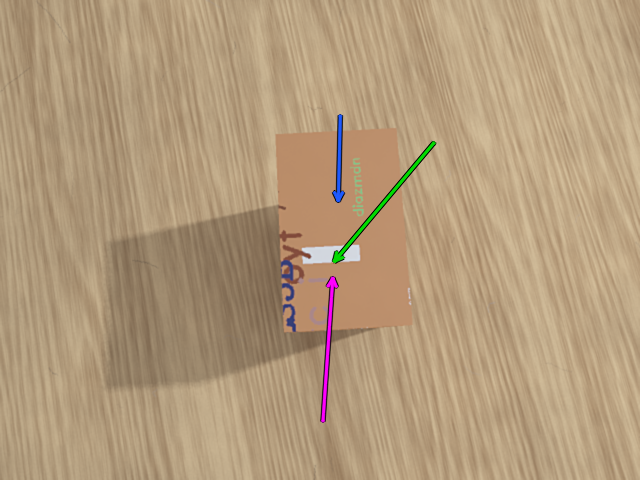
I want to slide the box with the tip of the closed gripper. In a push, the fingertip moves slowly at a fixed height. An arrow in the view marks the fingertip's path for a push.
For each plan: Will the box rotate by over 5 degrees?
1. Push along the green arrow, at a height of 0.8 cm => Yes
